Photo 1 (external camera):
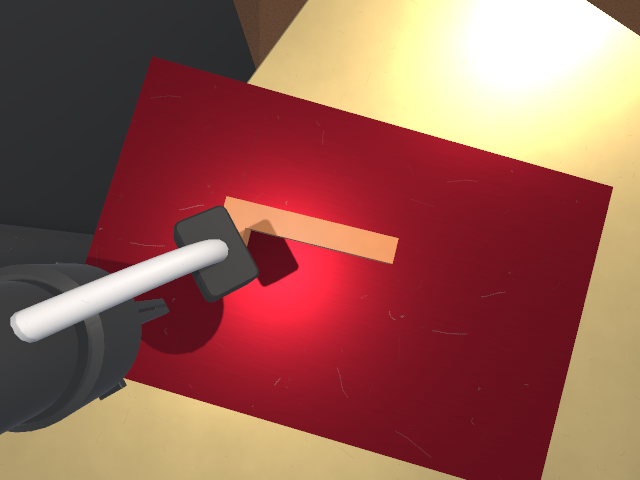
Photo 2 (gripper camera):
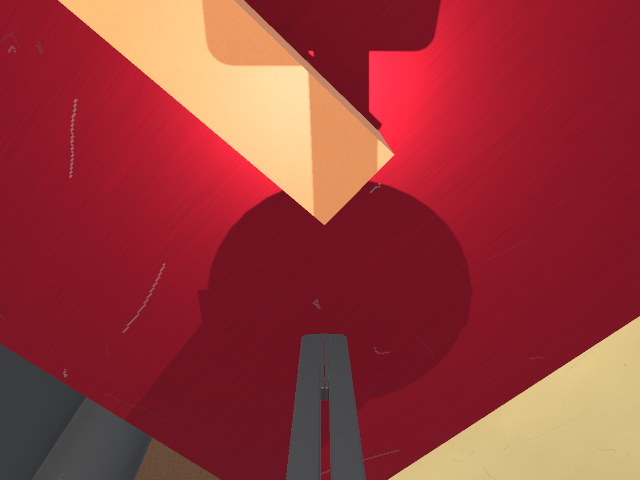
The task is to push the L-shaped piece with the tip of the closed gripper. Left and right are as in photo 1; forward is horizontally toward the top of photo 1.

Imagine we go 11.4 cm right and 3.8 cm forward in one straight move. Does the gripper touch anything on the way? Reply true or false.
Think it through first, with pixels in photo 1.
Path of the gripper's tip: [164, 306] to [285, 265]
Height above the table: 1.2 cm to 1.2 cm
After 4.6 cm, a finger hits the L-shaped piece at [205, 282].
Answer: true
